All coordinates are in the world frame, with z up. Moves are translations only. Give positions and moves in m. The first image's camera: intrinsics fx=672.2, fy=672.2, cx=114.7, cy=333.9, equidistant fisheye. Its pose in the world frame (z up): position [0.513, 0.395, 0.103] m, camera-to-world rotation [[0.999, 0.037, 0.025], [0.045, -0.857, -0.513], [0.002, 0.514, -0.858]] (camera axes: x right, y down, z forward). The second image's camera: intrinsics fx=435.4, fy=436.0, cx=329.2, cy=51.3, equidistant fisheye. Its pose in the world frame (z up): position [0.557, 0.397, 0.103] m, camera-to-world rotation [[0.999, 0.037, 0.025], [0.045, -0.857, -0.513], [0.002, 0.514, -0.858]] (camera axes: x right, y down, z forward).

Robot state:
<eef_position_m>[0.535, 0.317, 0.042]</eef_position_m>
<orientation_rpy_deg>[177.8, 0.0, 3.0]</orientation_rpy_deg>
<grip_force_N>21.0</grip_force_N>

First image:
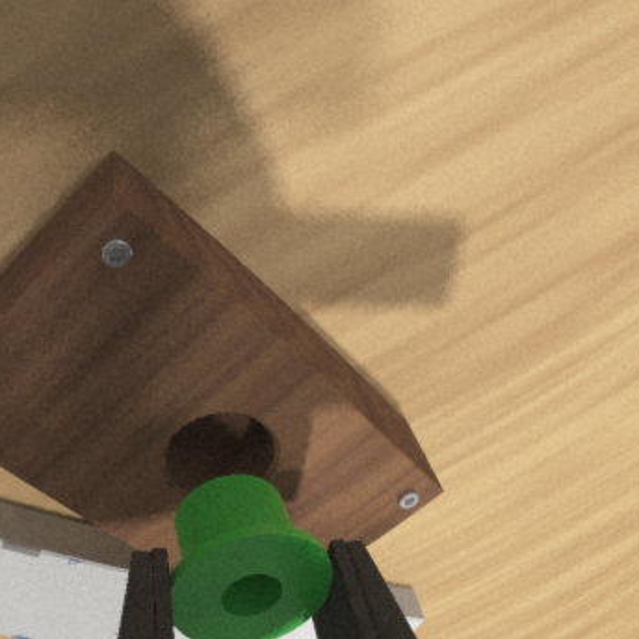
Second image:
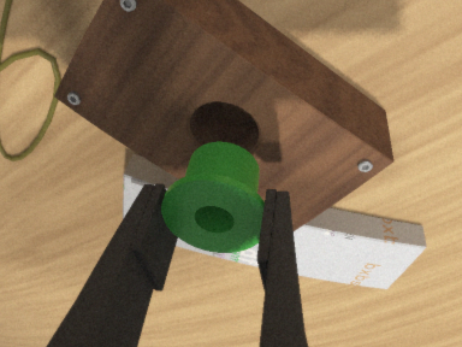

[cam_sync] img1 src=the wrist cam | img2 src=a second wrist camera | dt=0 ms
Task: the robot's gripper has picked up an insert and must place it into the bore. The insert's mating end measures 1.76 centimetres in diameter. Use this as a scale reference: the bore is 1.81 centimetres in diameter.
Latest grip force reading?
21.0 N
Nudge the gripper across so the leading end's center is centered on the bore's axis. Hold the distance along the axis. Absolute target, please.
[0.534, 0.322, 0.042]
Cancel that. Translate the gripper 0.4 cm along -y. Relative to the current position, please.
[0.000, -0.004, 0.000]
